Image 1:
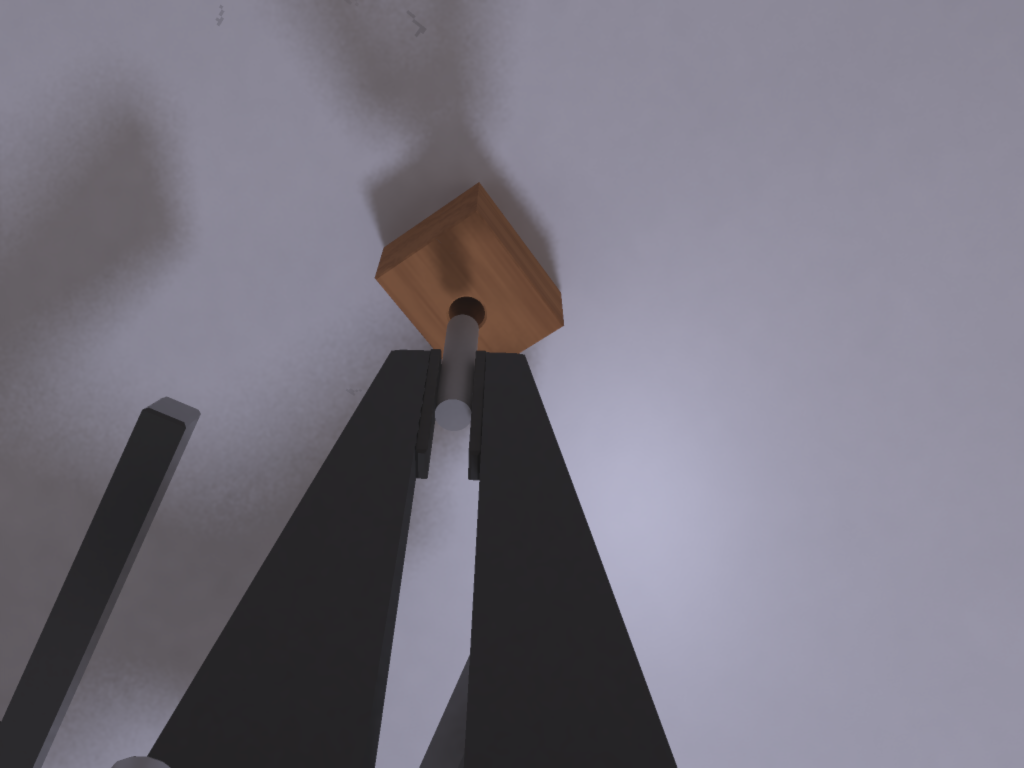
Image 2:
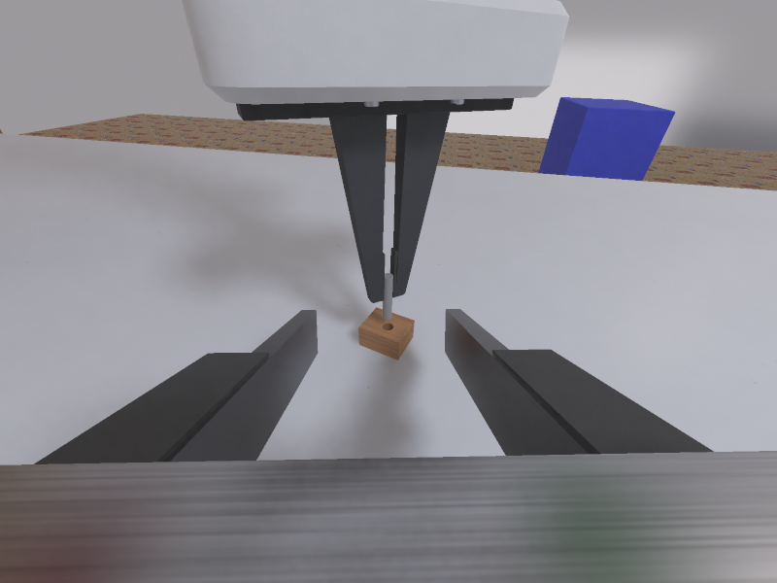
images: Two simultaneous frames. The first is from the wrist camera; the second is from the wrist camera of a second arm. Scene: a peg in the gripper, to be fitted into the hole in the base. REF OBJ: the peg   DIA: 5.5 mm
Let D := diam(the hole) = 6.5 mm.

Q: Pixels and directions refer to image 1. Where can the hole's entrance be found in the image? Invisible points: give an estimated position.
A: (466, 314)
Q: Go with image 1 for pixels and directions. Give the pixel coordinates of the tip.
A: (462, 329)
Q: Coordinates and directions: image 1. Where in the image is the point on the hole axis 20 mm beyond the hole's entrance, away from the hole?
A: (461, 367)
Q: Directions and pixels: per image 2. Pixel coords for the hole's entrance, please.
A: (387, 326)
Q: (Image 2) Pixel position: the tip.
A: (387, 316)
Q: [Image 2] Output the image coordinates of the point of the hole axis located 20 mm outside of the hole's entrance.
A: (388, 299)
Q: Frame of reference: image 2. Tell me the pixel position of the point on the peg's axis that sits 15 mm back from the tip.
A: (387, 296)
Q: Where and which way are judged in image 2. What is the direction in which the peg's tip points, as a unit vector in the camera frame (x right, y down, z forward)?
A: [-0.02, 0.81, 0.59]
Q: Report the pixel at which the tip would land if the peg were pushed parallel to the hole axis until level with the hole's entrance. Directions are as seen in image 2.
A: (386, 325)
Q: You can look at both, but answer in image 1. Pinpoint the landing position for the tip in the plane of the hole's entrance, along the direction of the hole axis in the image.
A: (464, 310)
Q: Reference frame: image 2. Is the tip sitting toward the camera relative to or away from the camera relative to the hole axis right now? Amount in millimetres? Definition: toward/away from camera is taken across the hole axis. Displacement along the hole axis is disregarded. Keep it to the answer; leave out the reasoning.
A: 0.4 mm away
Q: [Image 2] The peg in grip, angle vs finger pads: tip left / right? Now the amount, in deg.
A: 0 deg
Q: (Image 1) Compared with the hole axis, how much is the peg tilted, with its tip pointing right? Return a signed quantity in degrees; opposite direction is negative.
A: 0
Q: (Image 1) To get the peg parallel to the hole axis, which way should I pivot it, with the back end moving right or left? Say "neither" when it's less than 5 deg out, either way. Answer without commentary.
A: neither
